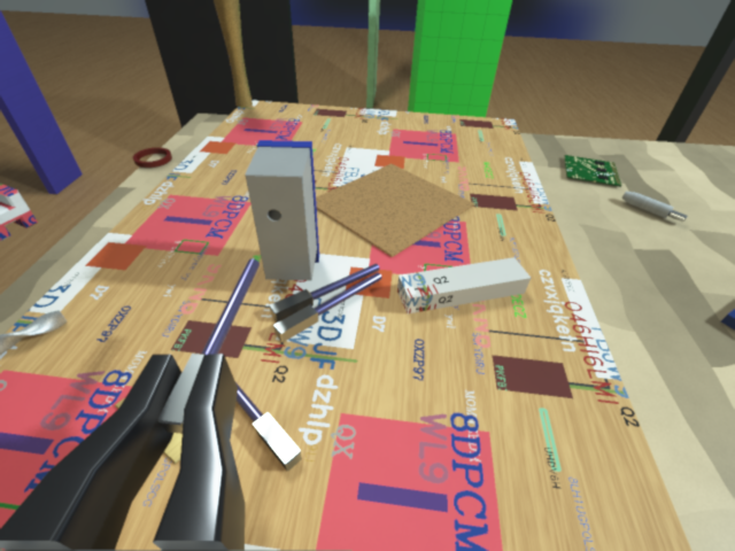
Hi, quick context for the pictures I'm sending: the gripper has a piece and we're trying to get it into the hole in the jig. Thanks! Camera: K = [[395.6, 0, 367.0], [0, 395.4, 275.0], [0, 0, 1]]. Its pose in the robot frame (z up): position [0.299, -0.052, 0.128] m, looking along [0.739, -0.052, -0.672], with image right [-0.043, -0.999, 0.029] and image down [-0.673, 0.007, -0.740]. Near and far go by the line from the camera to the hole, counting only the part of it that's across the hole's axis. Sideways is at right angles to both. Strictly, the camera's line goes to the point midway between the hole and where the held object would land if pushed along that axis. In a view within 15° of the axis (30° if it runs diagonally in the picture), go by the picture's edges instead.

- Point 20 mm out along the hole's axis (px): (266, 240)
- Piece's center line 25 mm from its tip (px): (231, 309)
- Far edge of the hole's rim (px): (272, 220)
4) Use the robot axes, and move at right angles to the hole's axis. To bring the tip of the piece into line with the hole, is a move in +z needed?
No
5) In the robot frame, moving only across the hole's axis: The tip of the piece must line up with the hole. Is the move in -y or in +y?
-y
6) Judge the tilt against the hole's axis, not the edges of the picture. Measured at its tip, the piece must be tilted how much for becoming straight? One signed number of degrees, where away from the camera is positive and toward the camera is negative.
+6°
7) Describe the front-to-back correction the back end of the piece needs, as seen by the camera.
Leaning toward the camera
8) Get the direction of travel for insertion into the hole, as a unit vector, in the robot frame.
[1.00, -0.04, 0.00]
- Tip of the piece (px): (253, 263)
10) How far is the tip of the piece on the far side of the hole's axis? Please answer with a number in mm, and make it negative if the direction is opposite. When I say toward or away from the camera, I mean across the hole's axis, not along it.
-1
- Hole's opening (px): (274, 215)
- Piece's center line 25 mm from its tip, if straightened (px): (239, 308)
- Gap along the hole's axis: 37 mm
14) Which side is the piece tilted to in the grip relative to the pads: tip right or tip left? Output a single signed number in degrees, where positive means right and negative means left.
8
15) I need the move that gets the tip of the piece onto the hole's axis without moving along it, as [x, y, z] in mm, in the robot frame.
[-0.1, -1.7, -1.6]
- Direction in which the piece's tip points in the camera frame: [0.13, -0.70, 0.70]
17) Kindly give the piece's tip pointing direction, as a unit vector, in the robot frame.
[0.98, -0.17, 0.05]
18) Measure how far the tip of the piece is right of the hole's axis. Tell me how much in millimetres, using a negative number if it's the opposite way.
-2
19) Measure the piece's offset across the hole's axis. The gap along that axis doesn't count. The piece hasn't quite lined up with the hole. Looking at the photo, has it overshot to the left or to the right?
It has overshot to the left.
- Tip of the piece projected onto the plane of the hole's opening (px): (270, 212)
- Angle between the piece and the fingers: 8°
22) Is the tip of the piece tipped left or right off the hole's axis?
Right
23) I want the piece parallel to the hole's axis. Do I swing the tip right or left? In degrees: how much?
Left, 6°
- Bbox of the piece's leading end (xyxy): [248, 258, 259, 267]
